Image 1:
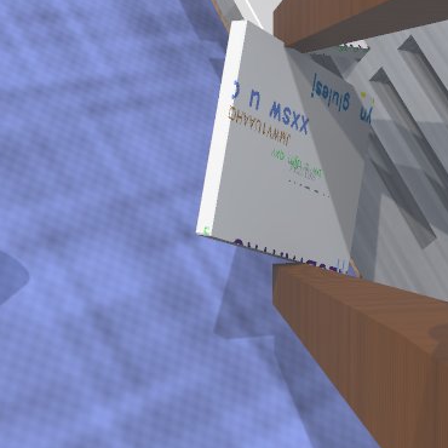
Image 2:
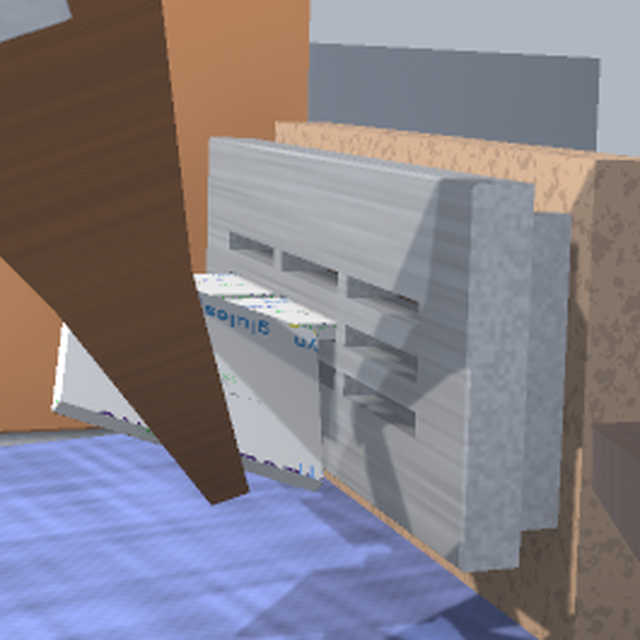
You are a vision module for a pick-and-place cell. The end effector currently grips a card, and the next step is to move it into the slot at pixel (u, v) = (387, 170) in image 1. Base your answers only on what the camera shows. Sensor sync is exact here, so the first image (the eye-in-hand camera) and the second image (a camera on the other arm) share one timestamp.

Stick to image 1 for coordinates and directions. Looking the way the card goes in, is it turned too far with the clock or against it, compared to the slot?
With it

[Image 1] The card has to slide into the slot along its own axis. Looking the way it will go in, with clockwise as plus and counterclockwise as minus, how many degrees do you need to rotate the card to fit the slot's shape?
-38°

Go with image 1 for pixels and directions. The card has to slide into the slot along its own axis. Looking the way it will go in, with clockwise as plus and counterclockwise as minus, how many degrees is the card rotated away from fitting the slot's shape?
+38°

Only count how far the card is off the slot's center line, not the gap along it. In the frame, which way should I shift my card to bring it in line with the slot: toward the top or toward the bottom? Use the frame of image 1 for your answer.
top

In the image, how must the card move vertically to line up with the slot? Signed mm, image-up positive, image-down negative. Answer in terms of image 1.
+2.1 mm

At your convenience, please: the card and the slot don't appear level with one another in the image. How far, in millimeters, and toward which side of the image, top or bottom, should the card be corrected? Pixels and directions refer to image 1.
Toward the top, 2.1 mm

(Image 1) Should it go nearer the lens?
No

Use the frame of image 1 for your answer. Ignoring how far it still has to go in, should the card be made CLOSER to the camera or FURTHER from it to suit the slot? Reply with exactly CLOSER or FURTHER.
FURTHER

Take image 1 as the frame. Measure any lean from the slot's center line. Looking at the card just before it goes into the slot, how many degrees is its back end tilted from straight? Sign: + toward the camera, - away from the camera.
+16°

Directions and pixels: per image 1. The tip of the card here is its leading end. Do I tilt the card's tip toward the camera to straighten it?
Yes.

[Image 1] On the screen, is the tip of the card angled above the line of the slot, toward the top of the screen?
No
